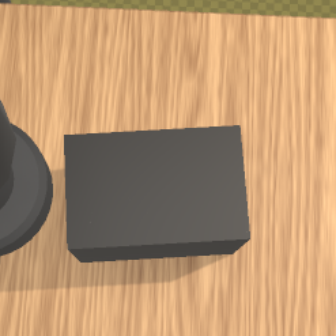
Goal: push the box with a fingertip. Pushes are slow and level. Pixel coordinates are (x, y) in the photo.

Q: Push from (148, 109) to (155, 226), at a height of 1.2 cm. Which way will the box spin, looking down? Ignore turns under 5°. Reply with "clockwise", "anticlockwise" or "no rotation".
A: no rotation
